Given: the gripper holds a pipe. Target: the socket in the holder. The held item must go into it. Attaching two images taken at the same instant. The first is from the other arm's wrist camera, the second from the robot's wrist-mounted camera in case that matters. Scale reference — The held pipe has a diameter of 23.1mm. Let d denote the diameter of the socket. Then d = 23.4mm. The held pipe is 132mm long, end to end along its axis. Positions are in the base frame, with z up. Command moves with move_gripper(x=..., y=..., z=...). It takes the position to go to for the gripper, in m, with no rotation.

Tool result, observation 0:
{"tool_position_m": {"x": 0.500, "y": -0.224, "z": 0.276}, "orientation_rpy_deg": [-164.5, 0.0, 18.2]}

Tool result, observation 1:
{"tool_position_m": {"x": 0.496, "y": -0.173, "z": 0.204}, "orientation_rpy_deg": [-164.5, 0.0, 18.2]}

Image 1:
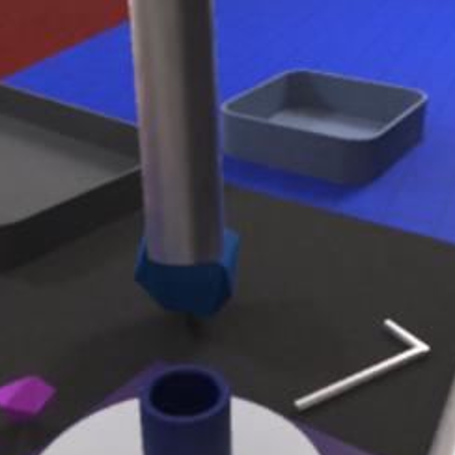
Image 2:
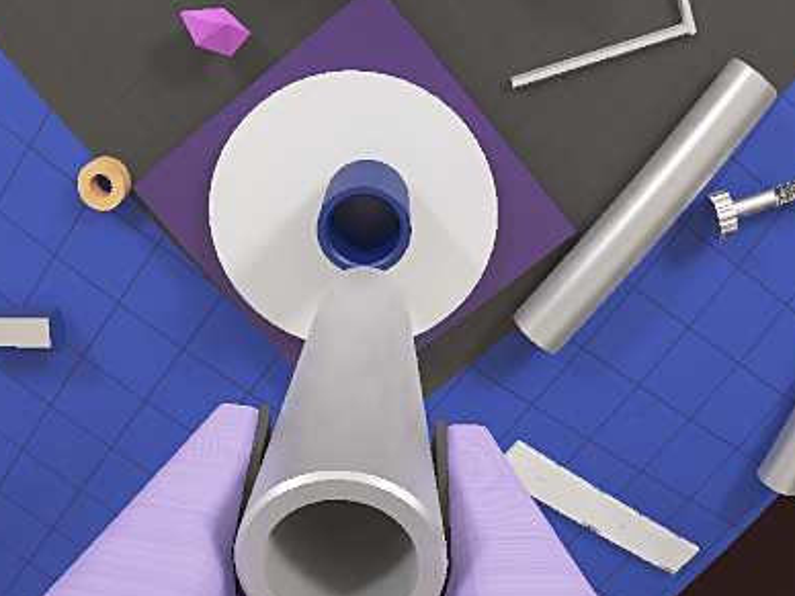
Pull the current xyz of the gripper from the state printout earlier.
{"x": 0.496, "y": -0.173, "z": 0.204}
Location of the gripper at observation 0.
{"x": 0.500, "y": -0.224, "z": 0.276}
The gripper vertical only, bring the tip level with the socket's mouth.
move_gripper(x=0.496, y=-0.173, z=0.149)
